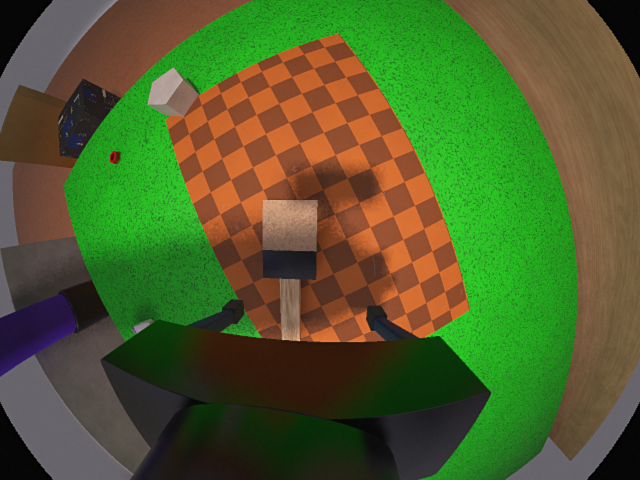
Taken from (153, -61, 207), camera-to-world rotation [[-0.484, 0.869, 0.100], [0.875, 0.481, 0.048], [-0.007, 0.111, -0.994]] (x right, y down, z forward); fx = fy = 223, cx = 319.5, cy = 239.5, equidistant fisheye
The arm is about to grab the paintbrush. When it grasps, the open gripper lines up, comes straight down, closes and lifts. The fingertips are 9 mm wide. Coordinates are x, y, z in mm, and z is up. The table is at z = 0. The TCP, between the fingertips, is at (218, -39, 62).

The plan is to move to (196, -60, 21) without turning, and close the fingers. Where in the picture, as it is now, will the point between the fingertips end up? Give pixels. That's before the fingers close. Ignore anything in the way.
(298, 260)

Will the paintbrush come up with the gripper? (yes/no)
no

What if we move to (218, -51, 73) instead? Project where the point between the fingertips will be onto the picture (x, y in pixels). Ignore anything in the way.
(286, 311)

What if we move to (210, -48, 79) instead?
(294, 308)

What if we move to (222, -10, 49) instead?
(335, 325)

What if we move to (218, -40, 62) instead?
(303, 311)

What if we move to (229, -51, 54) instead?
(283, 312)

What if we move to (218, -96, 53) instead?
(238, 270)

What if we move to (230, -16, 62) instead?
(324, 338)

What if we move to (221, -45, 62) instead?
(294, 311)
